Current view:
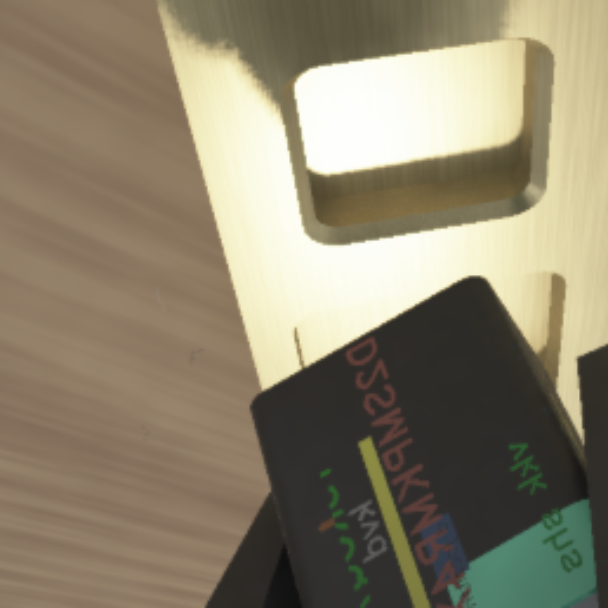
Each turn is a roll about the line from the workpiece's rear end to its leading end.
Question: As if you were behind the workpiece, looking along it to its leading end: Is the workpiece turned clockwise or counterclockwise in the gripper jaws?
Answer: Clockwise
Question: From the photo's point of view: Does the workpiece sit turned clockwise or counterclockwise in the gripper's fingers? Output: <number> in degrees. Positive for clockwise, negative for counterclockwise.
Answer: 6
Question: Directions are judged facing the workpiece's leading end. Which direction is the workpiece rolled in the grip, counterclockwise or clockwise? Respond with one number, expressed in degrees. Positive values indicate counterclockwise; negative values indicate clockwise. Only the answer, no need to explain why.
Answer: 6
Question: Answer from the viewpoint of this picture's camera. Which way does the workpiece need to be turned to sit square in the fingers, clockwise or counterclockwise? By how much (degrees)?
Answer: 6° counterclockwise
